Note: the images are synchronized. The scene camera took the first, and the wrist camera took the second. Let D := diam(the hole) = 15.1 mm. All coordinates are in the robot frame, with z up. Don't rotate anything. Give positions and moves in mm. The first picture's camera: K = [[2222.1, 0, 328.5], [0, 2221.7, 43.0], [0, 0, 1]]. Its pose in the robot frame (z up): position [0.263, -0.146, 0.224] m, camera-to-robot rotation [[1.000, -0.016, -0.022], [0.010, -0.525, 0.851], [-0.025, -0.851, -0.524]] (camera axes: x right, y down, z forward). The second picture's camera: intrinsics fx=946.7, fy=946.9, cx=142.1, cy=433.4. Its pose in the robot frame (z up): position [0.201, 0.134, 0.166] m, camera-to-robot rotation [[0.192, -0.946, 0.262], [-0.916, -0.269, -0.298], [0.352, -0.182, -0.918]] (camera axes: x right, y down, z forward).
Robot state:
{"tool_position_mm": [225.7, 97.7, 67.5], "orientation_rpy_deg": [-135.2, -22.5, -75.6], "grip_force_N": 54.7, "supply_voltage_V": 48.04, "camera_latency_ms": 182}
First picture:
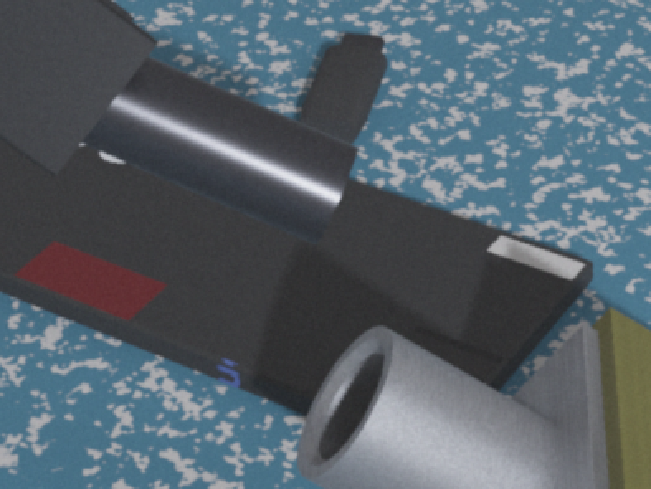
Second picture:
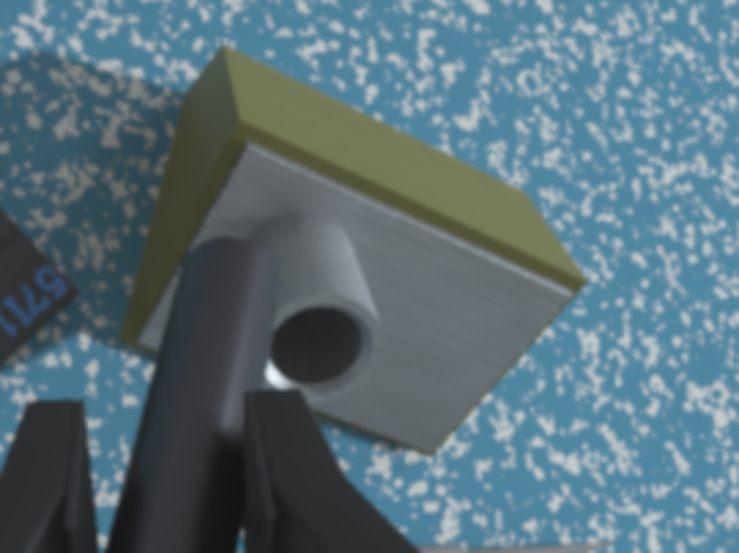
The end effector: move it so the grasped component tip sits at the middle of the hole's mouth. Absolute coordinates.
[226.5, 75.0, 52.3]
